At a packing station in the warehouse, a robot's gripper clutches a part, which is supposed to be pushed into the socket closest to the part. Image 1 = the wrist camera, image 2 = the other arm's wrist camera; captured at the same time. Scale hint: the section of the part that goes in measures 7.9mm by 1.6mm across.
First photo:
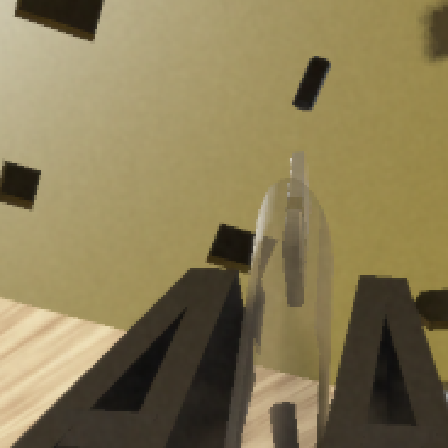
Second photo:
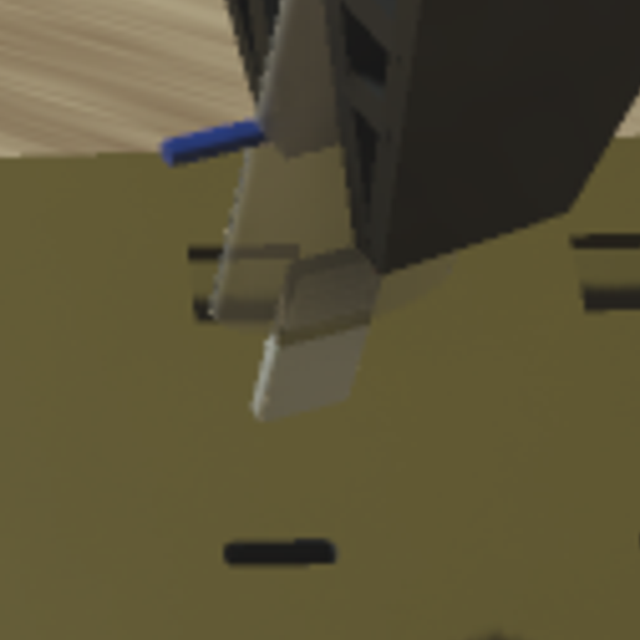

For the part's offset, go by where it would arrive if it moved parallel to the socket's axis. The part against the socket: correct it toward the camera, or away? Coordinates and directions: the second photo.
away
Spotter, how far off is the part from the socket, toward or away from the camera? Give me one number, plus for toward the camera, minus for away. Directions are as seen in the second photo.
+1.6 mm
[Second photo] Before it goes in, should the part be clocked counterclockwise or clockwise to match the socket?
clockwise
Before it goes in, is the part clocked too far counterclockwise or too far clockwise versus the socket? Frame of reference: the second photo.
counterclockwise
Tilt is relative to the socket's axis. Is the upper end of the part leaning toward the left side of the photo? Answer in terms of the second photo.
No
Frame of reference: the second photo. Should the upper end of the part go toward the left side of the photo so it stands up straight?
Yes
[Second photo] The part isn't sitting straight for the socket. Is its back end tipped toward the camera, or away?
Toward
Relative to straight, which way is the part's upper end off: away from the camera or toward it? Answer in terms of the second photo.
Its upper end is off toward the camera.
